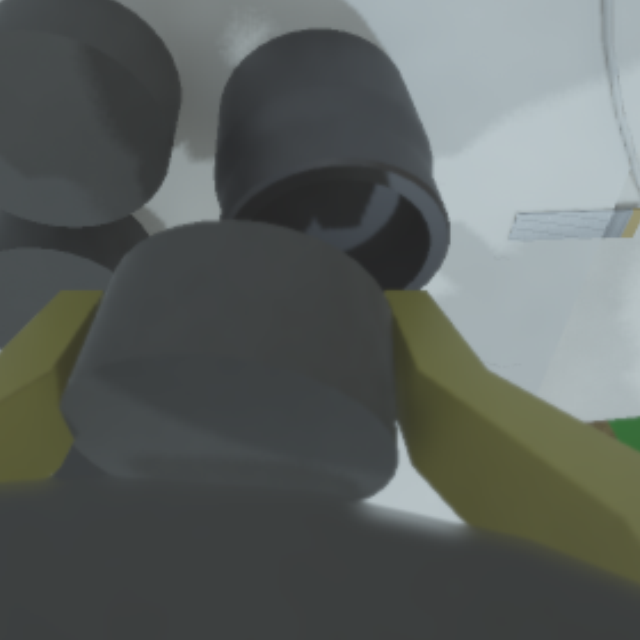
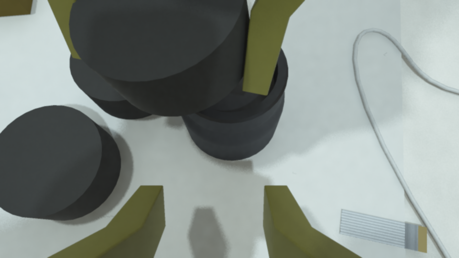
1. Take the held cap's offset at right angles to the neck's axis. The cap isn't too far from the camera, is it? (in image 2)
Yes, it is.

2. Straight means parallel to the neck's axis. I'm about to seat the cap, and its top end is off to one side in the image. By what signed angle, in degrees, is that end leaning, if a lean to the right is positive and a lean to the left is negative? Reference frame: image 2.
-8°

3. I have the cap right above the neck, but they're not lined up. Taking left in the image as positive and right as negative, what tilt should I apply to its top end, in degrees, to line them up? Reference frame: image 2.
-8°

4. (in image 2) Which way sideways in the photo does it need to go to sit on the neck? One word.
right
